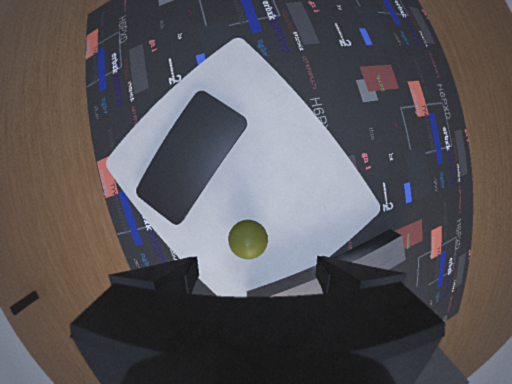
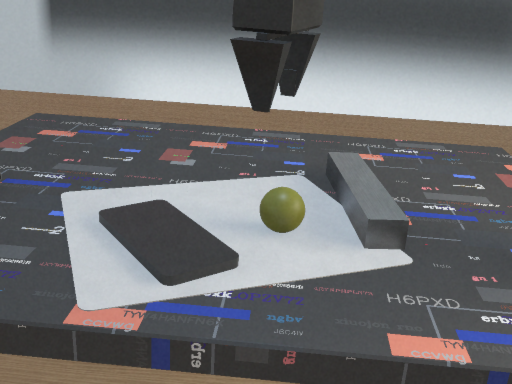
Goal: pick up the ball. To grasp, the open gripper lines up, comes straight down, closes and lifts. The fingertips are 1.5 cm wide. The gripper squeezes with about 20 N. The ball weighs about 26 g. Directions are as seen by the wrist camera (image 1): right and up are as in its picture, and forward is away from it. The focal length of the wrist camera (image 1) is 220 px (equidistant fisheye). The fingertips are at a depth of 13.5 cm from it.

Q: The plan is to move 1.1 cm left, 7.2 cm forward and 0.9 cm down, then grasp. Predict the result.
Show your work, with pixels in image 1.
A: Open fingertips: (206, 250) and (284, 250)
Their height above the table: 5.0 cm
Way in: clear.
Between the pads: nothing. They close 0.7 cm short of it.
Answer: The fingers miss it, and close on air.

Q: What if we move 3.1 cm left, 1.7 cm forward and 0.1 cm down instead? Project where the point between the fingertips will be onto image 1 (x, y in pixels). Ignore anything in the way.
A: (214, 259)

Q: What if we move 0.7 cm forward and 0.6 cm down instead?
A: (257, 271)

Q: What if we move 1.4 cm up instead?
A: (257, 246)

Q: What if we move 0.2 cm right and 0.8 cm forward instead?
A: (259, 263)

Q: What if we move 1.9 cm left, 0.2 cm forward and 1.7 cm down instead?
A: (228, 288)

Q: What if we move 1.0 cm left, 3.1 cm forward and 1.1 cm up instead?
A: (243, 240)

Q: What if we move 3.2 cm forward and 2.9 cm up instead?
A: (257, 216)

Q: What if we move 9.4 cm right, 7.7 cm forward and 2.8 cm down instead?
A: (345, 263)
